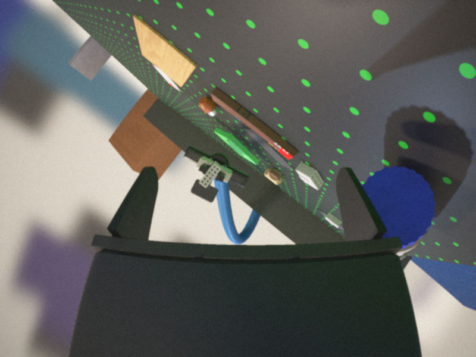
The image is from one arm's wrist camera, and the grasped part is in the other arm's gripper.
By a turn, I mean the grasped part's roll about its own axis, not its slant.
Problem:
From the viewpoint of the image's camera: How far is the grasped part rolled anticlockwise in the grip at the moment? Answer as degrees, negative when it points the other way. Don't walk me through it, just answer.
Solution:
-11.8

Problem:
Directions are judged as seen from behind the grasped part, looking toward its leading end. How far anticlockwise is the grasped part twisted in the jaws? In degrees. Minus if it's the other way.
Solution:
11.8
